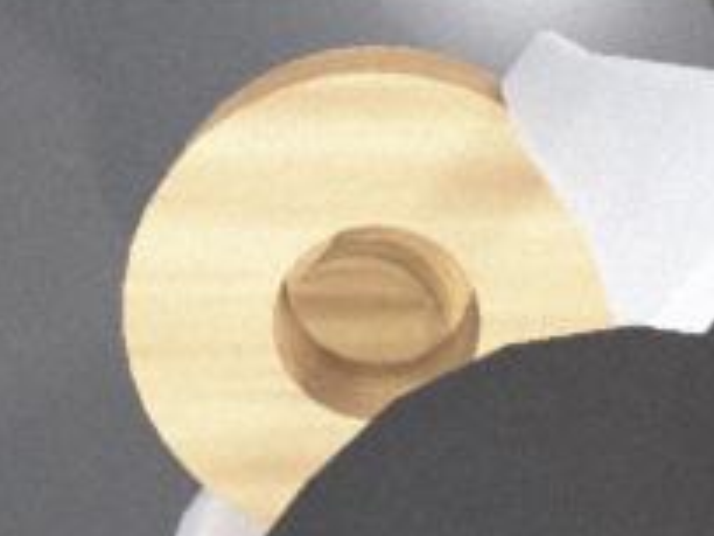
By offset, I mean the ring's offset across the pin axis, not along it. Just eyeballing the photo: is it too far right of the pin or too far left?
It's too far right.

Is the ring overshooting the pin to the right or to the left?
right

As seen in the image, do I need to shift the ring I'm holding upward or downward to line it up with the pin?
downward

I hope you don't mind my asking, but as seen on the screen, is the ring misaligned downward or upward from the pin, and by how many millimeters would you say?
Upward, 11.4 mm

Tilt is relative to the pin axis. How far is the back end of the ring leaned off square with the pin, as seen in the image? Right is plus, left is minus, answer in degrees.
8°

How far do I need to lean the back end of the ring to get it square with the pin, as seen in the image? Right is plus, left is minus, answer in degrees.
-8°

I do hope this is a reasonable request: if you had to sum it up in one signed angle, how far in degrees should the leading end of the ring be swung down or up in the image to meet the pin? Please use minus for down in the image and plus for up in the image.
-5°

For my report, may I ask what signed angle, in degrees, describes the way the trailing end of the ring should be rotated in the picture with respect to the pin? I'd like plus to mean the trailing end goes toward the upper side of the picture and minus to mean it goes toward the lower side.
+5°

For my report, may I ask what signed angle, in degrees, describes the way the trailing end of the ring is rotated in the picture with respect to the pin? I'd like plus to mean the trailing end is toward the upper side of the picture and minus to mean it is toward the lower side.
-5°
